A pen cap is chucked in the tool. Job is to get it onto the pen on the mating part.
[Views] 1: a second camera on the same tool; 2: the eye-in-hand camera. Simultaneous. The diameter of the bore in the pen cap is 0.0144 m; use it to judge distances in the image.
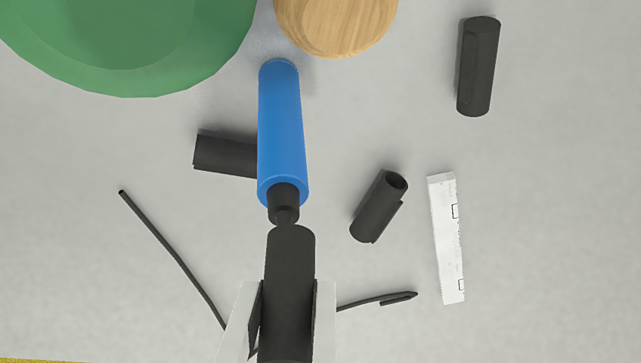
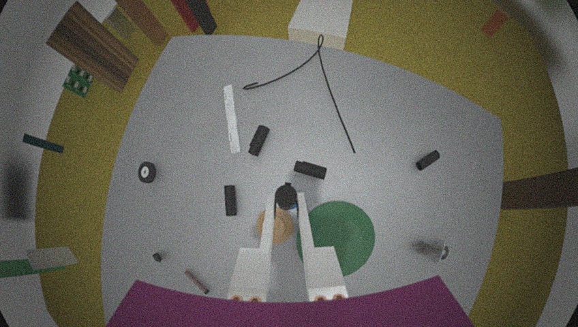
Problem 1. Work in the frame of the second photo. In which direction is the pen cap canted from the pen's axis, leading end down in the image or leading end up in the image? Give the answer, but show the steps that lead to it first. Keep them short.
Leading end at (286,201)
30 mm back along its center line: (286,198)
If it were straight, that would be at (283,202)
The difference has a component of 4.0 px up in the image
At about 1.15 px/mm, that's 4.0 / 1.15 = 3.5 mm
Its rear end leans asin(3.5 / 30) = 7° that way, so its leading end points down in the image
Answer: down
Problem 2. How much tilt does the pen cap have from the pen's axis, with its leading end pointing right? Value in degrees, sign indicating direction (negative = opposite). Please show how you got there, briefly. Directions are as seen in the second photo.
Leading end at (286,201)
30 mm back along its center line: (286,198)
If it were straight, that would be at (283,202)
The difference has a component of 2.9 px right
At about 1.15 px/mm, that's 2.9 / 1.15 = 2.5 mm
Its rear end leans asin(2.5 / 30) = 5° that way, so its leading end points left
Answer: -5
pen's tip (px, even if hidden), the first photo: (284,231)
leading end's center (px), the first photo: (291,237)
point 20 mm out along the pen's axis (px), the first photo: (286,275)
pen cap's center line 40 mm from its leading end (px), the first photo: (286,342)
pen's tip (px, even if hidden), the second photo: (288,200)
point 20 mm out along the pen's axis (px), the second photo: (287,201)
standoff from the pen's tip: 3.9 mm
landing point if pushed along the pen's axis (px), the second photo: (286,201)
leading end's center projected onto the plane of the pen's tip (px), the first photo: (290,229)
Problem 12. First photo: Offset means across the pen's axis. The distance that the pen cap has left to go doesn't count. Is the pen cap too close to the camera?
Yes.
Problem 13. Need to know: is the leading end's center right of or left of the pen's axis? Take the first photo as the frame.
right
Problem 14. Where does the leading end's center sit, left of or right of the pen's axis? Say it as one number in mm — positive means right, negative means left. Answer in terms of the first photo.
+2.4
